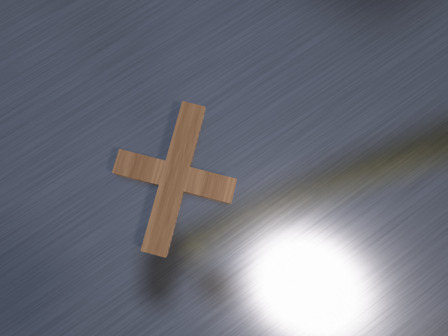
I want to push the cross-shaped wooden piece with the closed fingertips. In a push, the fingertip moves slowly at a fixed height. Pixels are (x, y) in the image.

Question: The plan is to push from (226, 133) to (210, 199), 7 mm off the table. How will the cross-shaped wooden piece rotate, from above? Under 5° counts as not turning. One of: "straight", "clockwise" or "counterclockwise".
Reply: clockwise
